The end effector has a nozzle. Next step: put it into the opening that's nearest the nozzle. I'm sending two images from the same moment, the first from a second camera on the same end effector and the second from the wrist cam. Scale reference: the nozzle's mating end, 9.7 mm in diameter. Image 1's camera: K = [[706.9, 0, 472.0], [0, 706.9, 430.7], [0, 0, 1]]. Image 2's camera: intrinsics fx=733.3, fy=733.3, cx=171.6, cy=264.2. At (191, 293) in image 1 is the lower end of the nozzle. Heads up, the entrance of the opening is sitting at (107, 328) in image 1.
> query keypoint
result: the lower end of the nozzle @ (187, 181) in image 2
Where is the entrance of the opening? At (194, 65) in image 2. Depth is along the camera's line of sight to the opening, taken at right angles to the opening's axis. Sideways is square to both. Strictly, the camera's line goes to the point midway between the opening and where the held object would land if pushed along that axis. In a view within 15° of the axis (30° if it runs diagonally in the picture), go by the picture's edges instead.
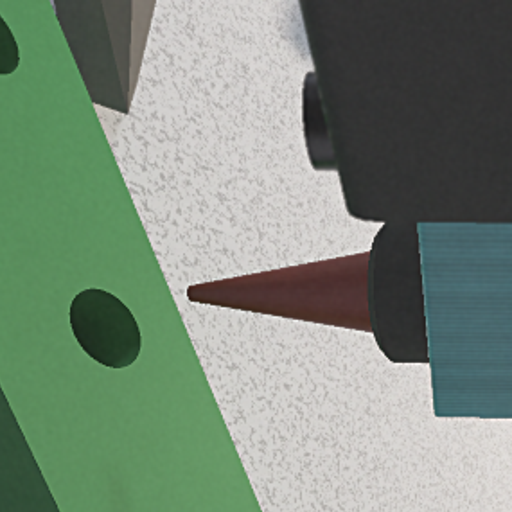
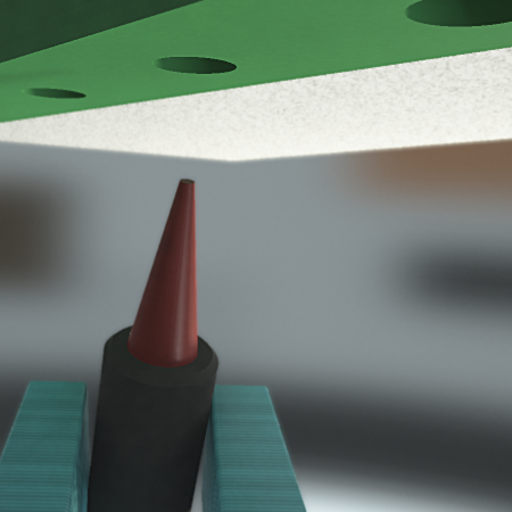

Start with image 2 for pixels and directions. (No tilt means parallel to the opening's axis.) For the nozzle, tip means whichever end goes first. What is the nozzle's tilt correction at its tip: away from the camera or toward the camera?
The tip needs 19° away from the camera.
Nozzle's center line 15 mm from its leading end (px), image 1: (311, 292)
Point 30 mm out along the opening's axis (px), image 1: (300, 248)
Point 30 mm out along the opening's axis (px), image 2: (180, 309)
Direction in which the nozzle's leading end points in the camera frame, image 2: [0.13, -0.91, -0.40]
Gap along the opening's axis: 14 mm
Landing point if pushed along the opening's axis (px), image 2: (193, 65)
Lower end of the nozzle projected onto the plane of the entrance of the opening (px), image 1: (106, 328)
